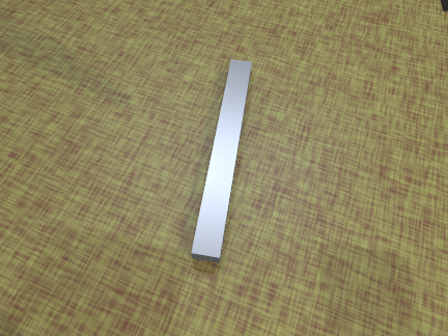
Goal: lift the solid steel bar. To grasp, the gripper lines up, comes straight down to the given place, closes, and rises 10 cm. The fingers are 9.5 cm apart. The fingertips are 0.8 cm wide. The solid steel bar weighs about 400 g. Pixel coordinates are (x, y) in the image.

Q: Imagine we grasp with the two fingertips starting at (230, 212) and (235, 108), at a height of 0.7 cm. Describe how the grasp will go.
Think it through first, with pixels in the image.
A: Way in: a finger hits the solid steel bar at (239, 102).
Answer: A finger hits the solid steel bar on the way in.
